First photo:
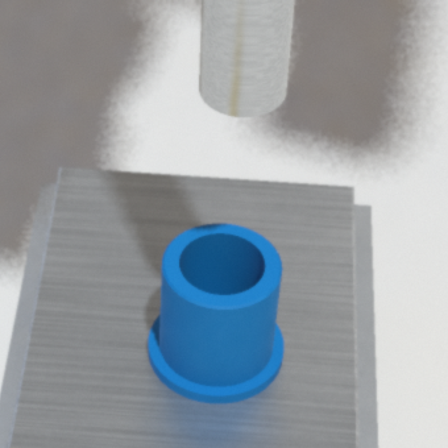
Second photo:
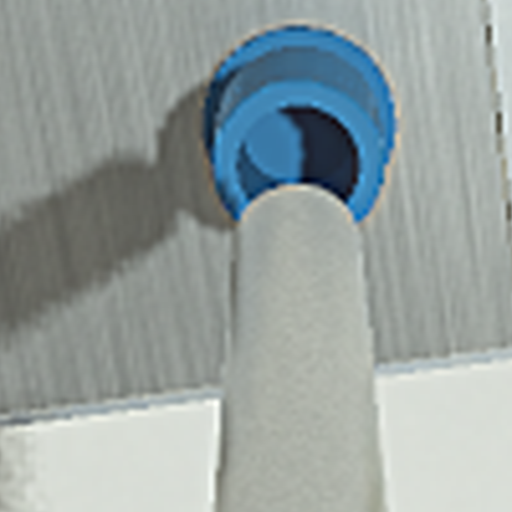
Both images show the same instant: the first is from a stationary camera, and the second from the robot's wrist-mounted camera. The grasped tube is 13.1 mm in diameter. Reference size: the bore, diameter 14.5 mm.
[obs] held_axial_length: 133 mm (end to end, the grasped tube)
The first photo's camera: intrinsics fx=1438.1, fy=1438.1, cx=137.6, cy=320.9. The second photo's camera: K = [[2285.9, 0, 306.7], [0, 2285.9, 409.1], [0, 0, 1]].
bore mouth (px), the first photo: [222, 263]
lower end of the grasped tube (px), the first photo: [242, 89]
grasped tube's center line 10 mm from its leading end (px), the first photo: [246, 34]
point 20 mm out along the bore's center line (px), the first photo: [228, 175]
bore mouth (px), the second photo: [298, 165]
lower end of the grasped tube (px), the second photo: [297, 246]
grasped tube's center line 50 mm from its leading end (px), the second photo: [299, 428]
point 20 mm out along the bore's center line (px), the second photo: [297, 211]
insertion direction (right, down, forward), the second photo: [0.00, -0.35, 0.94]
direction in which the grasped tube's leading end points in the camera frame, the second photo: [-0.01, -0.36, 0.93]
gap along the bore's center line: 37.4 mm
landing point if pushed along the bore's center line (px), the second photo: [298, 156]
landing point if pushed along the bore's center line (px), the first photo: [228, 264]

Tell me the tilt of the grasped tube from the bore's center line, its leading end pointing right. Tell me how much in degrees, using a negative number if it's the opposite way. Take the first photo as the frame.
1

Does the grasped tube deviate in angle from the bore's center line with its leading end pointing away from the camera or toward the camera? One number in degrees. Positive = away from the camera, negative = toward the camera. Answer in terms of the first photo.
0
